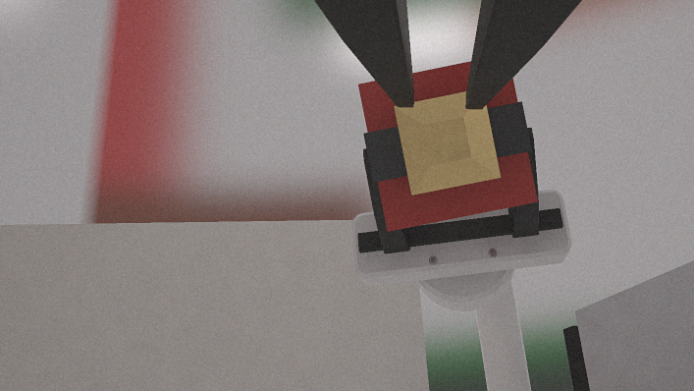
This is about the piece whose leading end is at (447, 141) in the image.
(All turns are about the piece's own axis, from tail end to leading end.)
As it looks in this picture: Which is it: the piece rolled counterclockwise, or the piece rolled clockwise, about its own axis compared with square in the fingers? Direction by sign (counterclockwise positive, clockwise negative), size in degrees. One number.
4
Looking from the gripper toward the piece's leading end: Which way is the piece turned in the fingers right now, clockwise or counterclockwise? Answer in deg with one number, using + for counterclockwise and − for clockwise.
-4
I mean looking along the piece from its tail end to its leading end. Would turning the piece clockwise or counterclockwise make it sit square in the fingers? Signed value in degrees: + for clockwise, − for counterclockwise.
-4
